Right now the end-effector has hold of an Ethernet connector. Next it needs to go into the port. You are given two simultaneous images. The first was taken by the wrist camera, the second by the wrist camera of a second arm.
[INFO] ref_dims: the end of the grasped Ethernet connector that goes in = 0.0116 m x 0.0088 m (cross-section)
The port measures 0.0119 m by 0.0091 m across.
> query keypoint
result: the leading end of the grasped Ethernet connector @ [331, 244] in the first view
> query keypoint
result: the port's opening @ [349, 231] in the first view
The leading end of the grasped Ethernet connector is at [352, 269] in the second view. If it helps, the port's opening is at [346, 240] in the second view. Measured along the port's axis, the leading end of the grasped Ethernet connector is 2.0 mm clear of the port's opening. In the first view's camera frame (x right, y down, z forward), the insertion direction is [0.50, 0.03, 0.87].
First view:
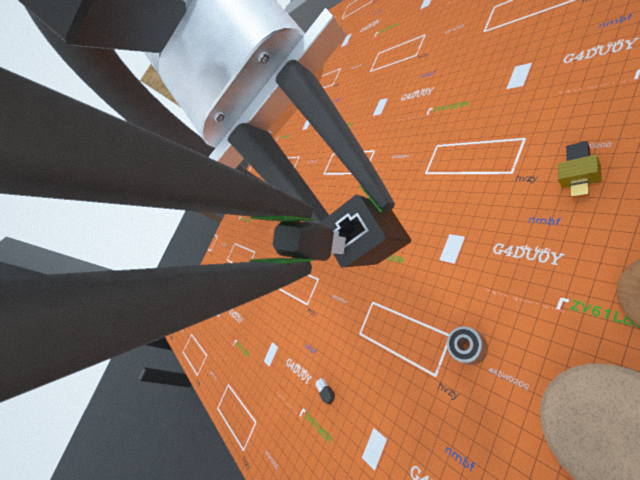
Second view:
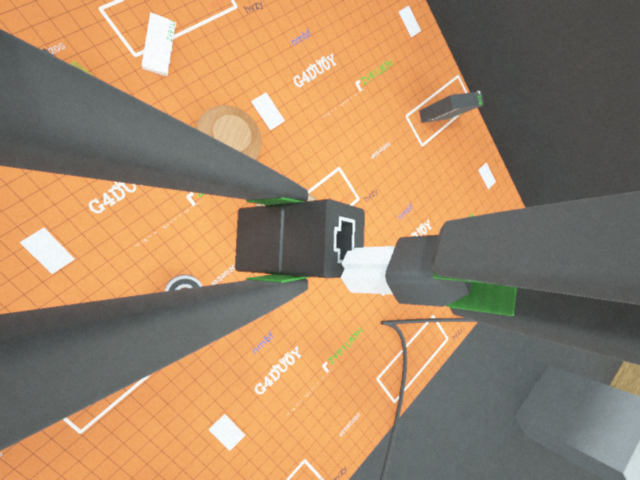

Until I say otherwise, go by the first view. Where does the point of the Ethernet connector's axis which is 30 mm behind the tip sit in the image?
[291, 238]

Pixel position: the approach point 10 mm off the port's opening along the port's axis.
[338, 229]

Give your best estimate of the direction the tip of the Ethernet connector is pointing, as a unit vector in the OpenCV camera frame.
[0.47, 0.07, 0.88]

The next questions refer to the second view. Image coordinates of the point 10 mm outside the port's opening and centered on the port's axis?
[376, 240]

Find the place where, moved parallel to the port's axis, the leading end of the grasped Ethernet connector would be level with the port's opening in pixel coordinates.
[346, 269]

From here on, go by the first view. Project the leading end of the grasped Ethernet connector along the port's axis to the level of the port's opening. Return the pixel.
[334, 244]

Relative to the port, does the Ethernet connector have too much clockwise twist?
Yes.

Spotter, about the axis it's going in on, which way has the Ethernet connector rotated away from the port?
Clockwise

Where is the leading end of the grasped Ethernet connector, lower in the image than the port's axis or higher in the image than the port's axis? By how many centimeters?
Lower, 0.58 cm

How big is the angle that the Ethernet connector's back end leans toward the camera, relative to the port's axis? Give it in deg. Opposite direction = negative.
1

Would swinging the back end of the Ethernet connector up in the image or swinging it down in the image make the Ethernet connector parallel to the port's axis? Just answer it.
Down

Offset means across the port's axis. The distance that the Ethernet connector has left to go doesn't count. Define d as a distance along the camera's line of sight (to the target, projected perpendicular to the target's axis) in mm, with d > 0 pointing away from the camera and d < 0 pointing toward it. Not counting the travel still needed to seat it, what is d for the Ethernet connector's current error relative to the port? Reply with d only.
6.5

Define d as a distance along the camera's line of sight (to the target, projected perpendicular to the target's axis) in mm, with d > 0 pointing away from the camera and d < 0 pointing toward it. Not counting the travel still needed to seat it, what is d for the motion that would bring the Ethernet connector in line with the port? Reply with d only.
-6.5

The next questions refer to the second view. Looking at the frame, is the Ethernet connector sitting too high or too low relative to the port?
Too low
